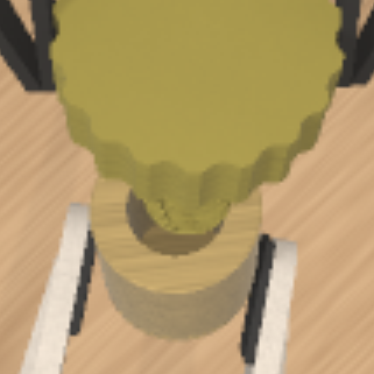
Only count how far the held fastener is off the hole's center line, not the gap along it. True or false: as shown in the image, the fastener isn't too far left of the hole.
True
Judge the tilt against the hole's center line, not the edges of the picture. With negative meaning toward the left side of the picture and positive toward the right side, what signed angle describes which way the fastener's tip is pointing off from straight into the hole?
-2°
